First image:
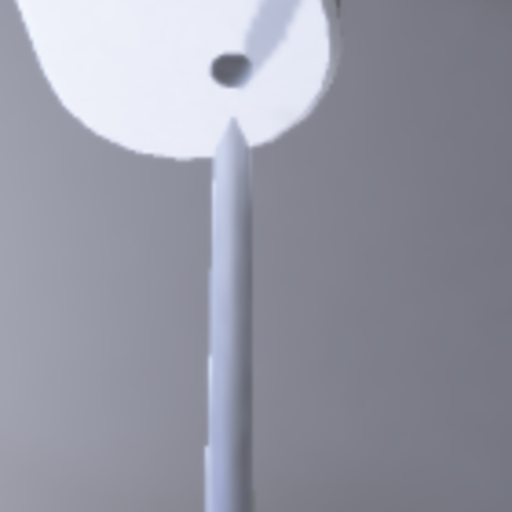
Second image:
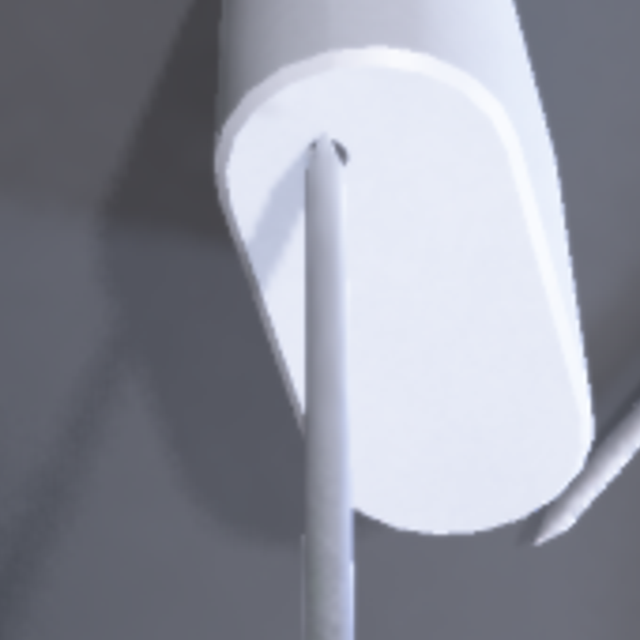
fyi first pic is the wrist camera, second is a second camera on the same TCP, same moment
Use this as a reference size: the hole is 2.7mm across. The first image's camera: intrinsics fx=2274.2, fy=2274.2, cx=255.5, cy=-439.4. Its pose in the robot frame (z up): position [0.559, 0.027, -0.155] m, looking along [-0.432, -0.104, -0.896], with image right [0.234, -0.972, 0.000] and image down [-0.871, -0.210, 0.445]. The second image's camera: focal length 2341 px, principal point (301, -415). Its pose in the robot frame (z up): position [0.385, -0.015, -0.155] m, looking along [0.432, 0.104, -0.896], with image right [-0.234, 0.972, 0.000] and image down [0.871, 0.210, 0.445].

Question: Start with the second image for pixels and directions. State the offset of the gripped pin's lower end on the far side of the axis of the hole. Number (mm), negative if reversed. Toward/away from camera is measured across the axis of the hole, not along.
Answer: -2.7

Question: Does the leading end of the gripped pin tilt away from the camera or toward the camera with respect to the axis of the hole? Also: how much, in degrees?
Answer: Toward, 1 degree

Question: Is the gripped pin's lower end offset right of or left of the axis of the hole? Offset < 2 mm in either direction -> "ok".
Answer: ok

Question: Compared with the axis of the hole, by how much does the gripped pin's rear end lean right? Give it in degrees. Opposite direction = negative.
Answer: 0
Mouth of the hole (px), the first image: (232, 70)
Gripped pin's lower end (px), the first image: (233, 118)
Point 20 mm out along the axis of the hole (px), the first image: (228, 318)
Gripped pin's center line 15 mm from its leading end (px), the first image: (231, 299)
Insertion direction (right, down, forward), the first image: [0.00, -0.44, 0.90]
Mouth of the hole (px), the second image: (325, 157)
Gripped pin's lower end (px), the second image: (324, 133)
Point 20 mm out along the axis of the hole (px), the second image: (329, 416)
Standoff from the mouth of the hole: 1.2 mm
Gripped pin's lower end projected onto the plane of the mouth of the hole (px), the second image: (324, 120)
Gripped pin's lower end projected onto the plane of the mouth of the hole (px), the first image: (233, 105)

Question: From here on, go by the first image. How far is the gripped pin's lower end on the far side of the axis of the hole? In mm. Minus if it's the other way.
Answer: +2.7
